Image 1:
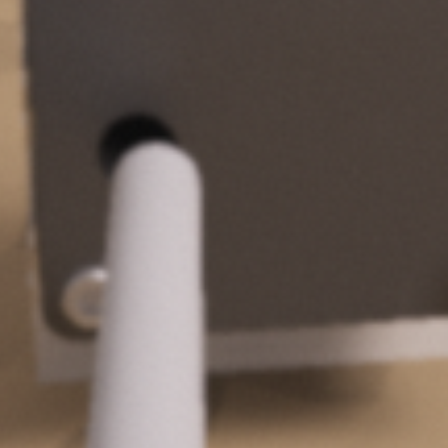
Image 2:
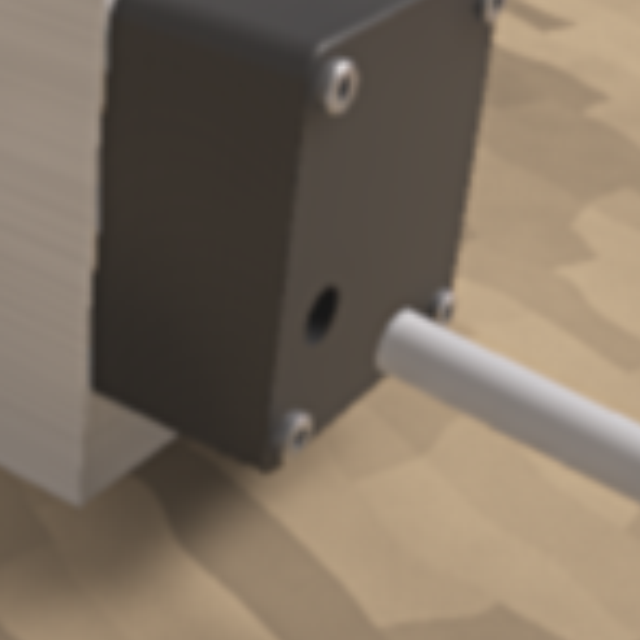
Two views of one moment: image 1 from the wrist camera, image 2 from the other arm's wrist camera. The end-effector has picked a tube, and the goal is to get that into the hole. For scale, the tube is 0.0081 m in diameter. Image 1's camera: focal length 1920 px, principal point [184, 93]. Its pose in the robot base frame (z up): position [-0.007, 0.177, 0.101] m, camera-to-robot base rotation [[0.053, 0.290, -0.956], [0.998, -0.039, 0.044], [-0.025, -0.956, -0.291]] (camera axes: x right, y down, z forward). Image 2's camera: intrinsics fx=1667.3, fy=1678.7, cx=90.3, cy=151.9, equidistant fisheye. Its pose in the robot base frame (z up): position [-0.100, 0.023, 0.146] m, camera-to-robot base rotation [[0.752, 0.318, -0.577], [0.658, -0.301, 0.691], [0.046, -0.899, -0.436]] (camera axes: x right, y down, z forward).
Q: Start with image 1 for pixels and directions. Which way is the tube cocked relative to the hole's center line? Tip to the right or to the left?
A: Right
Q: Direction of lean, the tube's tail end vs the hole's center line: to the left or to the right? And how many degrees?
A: 6 degrees left
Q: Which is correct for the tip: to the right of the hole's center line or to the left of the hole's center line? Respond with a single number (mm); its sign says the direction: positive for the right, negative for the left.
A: 0.9
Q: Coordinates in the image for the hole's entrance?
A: [137, 151]
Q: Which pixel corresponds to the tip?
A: [155, 185]
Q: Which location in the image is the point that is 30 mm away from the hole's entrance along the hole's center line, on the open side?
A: [164, 261]
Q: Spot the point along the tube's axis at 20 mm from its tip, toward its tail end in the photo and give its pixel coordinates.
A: [152, 267]
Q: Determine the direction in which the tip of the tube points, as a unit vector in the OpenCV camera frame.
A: [0.00, -0.31, 0.95]
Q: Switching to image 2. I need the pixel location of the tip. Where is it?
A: [396, 342]
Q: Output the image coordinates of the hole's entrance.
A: [321, 315]
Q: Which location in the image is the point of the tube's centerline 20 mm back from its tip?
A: [530, 410]
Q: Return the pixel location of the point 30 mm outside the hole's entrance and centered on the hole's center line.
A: [533, 403]
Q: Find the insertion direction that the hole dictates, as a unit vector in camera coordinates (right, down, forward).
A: [-0.78, -0.30, 0.54]
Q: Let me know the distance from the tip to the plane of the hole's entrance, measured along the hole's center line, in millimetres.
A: 10.3
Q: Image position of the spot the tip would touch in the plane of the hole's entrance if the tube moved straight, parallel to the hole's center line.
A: [325, 313]
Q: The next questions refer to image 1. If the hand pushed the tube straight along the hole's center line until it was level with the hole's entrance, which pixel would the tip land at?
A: [147, 151]
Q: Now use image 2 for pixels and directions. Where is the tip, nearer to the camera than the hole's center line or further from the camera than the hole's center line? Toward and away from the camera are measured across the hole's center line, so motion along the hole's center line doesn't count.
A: Further
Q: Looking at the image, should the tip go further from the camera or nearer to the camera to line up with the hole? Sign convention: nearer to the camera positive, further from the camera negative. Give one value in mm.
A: 0.8
